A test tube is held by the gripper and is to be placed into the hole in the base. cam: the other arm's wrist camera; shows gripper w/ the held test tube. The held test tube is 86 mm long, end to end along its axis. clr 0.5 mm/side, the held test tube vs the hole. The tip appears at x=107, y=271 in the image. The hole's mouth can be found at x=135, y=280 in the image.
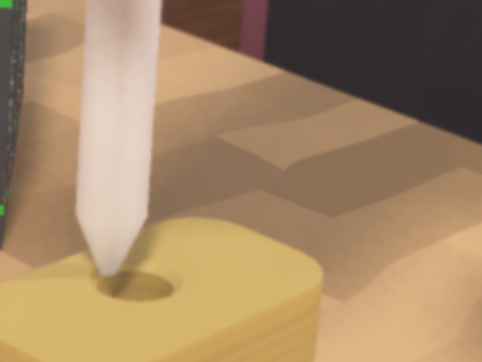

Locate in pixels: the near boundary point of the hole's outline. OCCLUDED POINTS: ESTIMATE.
x=134, y=297

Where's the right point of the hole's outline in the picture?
x=174, y=282

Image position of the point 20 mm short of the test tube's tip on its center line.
x=113, y=169

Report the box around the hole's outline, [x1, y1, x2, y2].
[97, 263, 173, 297]

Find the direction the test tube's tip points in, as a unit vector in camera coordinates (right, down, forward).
[-0.08, 0.95, 0.30]

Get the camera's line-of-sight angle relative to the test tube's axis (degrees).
64

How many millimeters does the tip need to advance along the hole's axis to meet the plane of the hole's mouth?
0.1 mm

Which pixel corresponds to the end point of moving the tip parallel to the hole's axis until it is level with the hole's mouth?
x=107, y=272

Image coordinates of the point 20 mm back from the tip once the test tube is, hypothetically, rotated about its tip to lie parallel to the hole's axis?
x=113, y=169

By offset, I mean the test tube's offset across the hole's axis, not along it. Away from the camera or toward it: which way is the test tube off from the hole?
away

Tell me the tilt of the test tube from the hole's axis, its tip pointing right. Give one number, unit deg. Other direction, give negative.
0

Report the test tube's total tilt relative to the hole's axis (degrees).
0
